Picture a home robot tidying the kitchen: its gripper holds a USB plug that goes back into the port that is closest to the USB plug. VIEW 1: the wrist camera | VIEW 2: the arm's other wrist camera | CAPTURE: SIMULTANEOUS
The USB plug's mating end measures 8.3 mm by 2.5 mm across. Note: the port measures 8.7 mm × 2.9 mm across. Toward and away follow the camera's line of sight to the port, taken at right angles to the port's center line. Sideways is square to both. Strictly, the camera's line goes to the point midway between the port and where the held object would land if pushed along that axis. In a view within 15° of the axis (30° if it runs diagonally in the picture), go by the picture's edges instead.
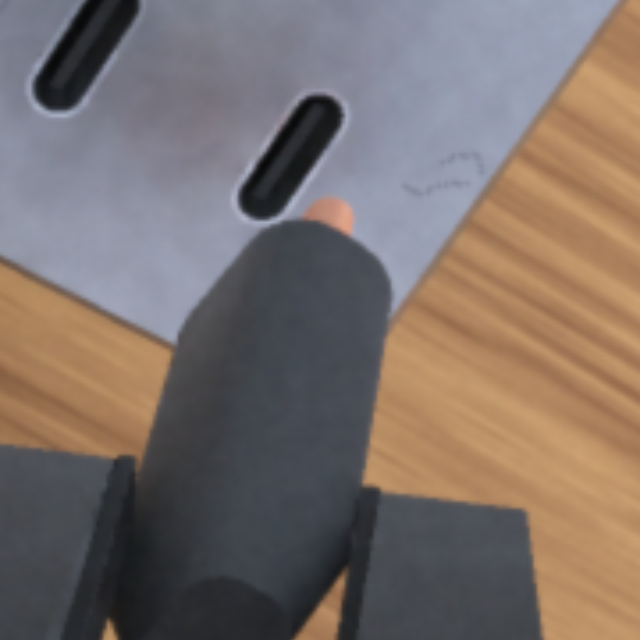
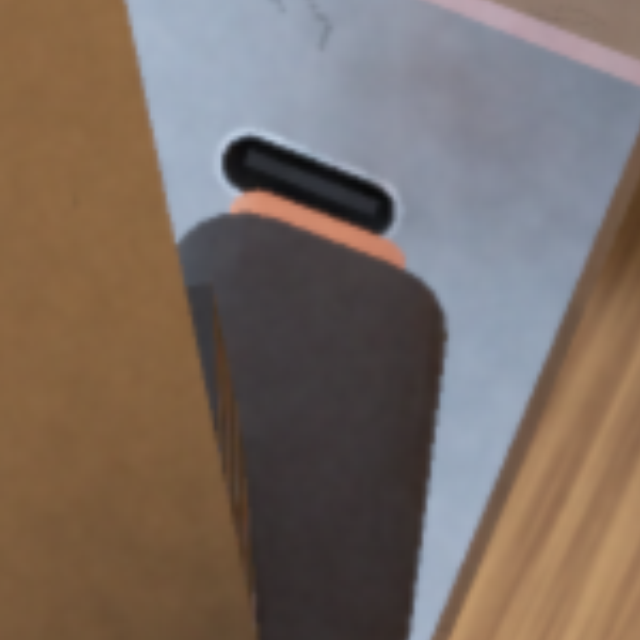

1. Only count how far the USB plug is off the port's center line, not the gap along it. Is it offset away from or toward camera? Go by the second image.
Toward
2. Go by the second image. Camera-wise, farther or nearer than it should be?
Nearer
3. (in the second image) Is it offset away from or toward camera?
Toward
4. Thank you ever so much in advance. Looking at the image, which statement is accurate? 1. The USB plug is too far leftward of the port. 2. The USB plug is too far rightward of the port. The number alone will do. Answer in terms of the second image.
2
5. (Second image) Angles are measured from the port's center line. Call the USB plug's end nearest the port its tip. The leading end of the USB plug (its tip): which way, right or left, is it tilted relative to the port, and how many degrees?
Left, 9°
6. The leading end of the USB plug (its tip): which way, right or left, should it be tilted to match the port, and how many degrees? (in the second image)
Right, 9°
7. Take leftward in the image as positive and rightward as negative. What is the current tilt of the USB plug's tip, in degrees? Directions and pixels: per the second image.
9°
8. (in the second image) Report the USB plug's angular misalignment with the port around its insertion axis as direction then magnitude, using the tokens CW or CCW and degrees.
CW 3
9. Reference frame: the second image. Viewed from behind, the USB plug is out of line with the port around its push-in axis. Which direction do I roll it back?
Counterclockwise
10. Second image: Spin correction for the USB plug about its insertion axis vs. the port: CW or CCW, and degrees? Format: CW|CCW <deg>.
CCW 3
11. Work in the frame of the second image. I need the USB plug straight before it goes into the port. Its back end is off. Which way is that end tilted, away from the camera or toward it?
Away from the camera.
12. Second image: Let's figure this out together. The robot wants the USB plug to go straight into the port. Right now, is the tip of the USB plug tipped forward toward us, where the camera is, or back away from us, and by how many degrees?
Forward toward us, 8 degrees.
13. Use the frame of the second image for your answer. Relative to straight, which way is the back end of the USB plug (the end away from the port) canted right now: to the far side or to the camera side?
Far side
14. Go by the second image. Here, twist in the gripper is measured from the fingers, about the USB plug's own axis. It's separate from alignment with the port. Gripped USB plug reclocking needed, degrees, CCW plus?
+31°
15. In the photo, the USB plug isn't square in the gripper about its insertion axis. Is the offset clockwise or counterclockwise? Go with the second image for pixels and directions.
Clockwise
